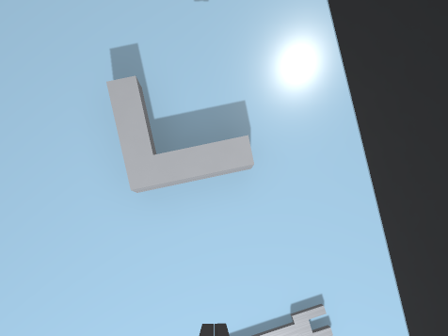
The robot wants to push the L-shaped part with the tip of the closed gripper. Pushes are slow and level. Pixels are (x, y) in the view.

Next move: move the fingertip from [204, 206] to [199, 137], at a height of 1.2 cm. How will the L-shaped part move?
It slides, and turns counterclockwise by about 30° (seen from above).
